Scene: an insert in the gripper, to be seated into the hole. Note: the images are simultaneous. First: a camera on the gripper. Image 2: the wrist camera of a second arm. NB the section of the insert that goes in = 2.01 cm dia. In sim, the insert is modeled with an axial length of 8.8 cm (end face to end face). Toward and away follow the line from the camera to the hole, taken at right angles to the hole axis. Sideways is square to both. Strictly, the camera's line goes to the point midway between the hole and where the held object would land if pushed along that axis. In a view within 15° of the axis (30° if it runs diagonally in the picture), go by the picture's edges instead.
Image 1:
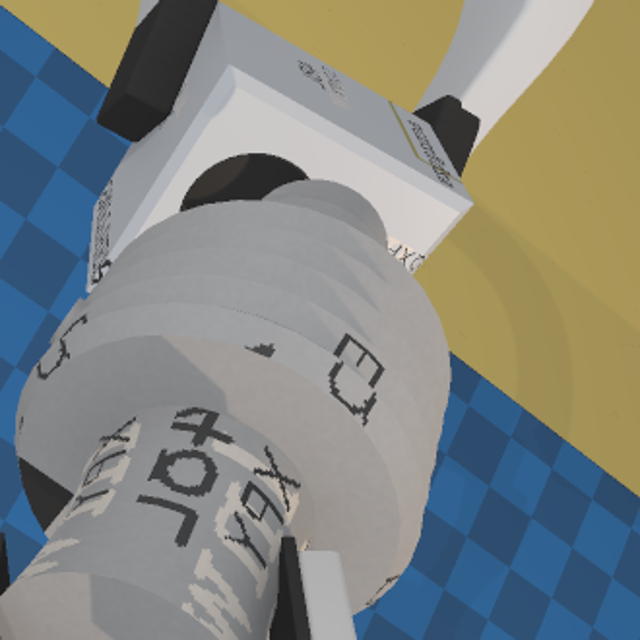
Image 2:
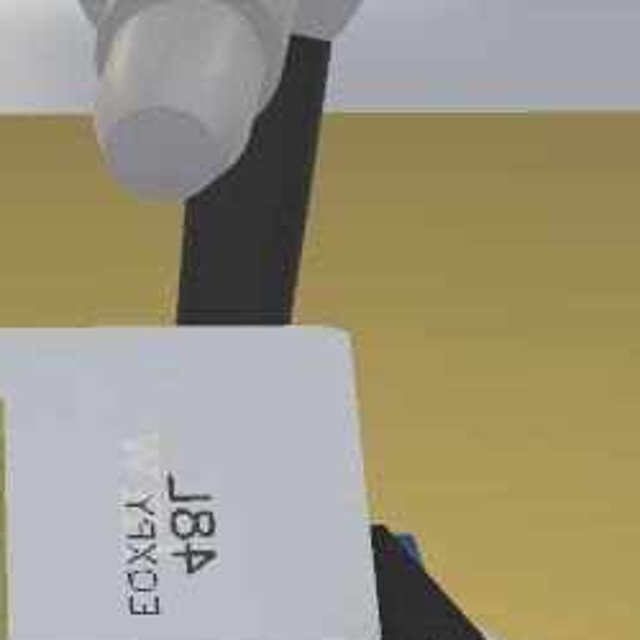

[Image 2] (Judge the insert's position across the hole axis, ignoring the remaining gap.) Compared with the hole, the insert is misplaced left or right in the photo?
Right
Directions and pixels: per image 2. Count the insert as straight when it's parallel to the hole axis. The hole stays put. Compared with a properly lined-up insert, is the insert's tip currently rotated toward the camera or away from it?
The tip is rotated 13° toward the camera.
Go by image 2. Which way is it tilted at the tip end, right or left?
left
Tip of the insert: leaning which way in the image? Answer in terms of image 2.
Left
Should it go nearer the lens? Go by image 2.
No
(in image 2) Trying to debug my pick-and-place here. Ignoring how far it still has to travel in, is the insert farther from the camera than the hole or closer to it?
Closer
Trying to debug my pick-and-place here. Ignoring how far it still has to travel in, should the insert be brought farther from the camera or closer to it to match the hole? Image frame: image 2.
Farther
